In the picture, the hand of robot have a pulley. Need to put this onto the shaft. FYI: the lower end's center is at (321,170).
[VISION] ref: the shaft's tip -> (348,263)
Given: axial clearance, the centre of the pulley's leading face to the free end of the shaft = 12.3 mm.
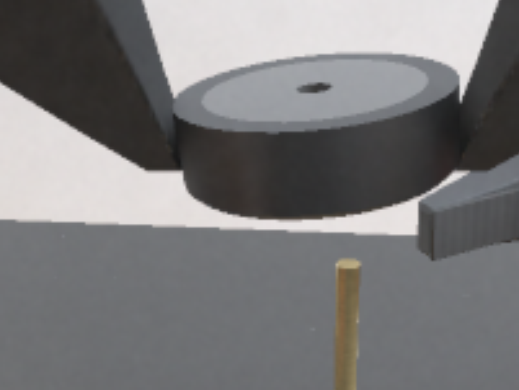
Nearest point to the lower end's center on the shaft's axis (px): (350,178)
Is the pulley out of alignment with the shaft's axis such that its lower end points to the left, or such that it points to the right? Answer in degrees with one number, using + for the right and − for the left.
5
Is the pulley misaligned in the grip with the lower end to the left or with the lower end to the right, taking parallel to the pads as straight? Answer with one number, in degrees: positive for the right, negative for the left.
5
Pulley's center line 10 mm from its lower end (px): (314,95)
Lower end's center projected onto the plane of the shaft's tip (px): (320,254)
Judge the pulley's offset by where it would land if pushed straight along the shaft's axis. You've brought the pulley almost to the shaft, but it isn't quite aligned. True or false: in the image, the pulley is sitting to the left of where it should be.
True
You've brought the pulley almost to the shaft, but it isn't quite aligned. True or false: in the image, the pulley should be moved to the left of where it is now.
False
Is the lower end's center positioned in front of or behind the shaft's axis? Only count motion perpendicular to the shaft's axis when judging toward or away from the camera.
Behind
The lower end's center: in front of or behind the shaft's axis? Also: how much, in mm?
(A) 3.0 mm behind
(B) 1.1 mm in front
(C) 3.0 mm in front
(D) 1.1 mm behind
A
